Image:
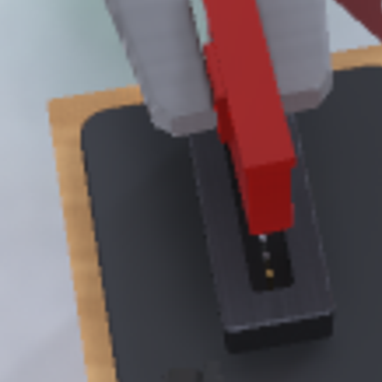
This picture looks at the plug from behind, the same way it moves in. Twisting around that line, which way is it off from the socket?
Counterclockwise.
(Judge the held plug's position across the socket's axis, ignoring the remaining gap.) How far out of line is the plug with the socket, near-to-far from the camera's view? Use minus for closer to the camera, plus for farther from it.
+2 mm
